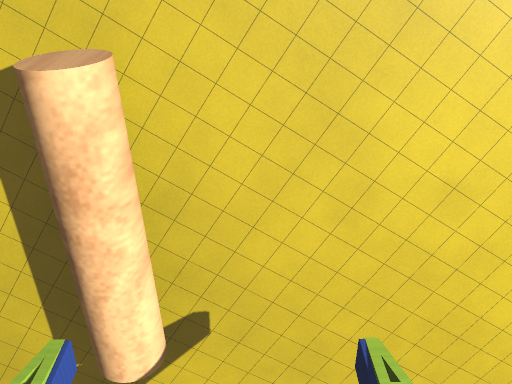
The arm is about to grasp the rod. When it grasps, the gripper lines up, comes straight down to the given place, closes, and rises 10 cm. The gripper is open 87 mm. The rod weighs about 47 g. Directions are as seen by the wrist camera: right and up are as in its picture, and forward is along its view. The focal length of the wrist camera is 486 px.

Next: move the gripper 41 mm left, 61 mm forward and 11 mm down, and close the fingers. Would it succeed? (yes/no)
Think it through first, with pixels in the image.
Open fingertips: (33, 333) and (234, 332)
Their height above the table: 5 mm
Way in: clear.
The fingers overlap it by 24 mm from their tips.
Width at the pads: 28 mm
Once gripped, the pads press on it head-on.
Weight: about 47 g
Center of mass: (104, 231), 59 mm horizontally from the middle of where it's gripped
The pads can hold that.
Answer: yes

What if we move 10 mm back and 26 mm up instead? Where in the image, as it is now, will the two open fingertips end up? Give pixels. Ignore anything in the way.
(61, 275) and (363, 274)

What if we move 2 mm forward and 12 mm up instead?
(76, 314) and (355, 313)

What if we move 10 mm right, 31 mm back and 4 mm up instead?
(70, 381) and (424, 378)

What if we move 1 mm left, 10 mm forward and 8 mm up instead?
(84, 319) and (347, 318)

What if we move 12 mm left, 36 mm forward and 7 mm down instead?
(78, 339) and (306, 338)
